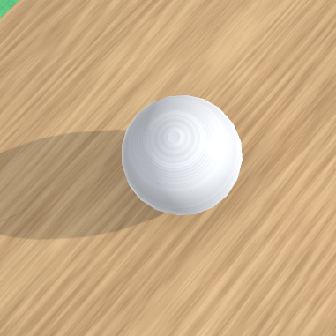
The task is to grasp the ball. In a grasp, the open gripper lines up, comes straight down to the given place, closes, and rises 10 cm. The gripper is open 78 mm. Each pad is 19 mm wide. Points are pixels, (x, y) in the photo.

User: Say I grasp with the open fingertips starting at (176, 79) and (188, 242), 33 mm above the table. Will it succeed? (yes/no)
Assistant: yes
